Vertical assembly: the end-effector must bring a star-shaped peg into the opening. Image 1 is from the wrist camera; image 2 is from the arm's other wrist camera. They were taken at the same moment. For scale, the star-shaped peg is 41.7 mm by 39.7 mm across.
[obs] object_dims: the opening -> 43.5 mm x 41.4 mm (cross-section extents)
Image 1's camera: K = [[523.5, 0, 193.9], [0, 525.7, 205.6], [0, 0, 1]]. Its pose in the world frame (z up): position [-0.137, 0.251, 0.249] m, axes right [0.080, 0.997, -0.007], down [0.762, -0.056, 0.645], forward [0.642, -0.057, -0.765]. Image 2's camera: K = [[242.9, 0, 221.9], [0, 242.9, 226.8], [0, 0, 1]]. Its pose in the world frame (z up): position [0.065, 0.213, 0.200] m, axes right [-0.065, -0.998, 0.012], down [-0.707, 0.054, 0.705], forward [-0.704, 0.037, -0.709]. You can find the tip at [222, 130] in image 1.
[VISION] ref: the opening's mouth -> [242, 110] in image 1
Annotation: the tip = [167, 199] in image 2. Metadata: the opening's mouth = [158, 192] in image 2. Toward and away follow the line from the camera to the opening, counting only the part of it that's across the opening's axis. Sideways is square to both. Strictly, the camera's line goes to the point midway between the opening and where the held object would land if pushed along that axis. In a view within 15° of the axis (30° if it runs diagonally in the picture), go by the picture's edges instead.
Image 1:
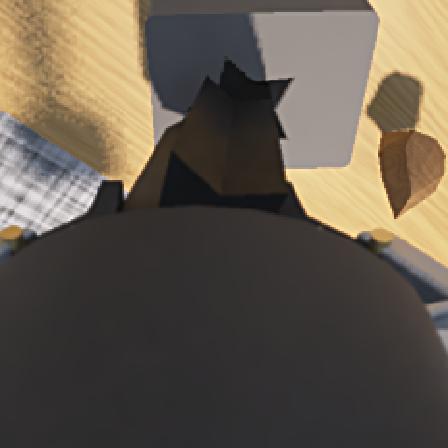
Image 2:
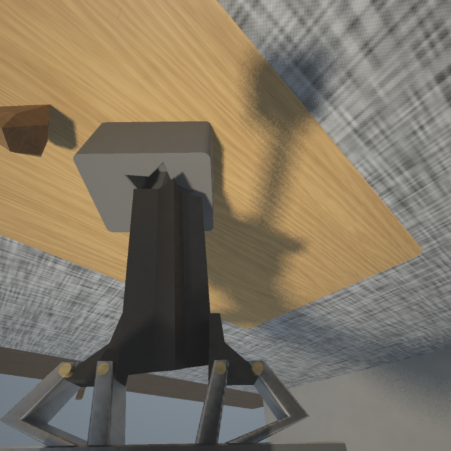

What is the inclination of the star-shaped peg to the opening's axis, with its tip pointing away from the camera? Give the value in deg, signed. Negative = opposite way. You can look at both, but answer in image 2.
-14
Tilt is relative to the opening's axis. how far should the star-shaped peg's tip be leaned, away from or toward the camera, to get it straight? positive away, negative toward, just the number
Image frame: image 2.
+14°
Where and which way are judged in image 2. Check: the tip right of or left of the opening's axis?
right
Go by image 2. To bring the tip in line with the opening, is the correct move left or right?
left
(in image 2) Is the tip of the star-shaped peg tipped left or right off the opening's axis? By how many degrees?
left, 11°
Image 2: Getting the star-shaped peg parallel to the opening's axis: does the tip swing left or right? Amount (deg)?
right, 11°
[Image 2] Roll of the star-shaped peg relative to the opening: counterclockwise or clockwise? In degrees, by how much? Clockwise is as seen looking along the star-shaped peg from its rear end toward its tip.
clockwise, 1°
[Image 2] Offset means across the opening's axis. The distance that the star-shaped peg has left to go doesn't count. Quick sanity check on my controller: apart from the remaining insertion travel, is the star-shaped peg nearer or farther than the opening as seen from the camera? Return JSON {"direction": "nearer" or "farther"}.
{"direction": "nearer"}
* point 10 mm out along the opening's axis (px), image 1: [244, 123]
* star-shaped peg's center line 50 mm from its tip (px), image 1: [214, 174]
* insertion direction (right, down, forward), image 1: [0.01, -0.64, 0.76]
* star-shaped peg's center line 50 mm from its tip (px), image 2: [167, 275]
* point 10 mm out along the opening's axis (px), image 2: [155, 201]
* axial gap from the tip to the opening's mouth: 11.1 mm
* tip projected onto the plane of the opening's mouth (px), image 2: [170, 189]
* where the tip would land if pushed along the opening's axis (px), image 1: [221, 115]
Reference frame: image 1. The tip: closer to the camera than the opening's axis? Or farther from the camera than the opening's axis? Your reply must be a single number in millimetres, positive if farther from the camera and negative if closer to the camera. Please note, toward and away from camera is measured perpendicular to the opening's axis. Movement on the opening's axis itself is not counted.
+1.4
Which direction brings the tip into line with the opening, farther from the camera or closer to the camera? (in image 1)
closer
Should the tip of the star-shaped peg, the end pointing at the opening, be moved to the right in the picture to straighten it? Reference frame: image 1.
No
